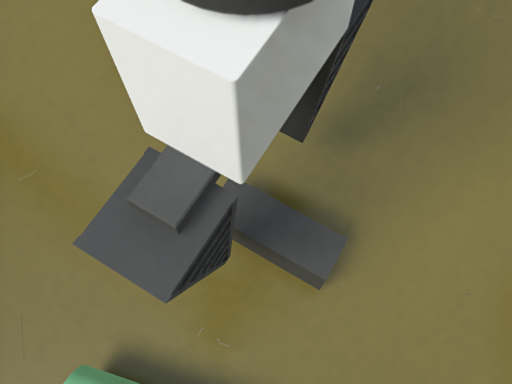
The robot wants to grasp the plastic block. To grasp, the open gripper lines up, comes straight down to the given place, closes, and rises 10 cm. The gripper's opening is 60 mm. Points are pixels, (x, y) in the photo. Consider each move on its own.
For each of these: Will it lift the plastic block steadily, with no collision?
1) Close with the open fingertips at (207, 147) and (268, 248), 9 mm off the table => No
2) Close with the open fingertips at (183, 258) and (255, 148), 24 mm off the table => No
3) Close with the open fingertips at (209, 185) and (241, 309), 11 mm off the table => No
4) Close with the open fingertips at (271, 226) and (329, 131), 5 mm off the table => No
